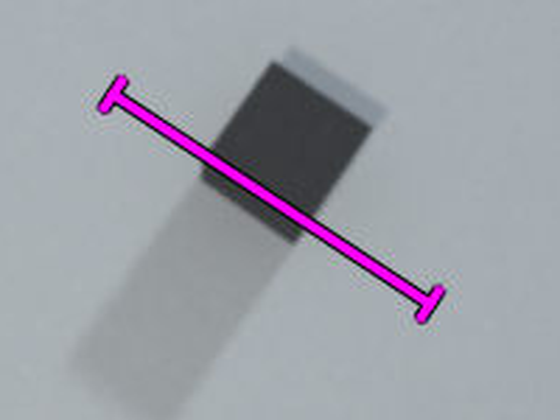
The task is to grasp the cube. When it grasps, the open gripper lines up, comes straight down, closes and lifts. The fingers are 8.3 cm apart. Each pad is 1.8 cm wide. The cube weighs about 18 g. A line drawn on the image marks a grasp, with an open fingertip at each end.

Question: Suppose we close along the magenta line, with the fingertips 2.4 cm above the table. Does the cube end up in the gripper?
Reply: Yes
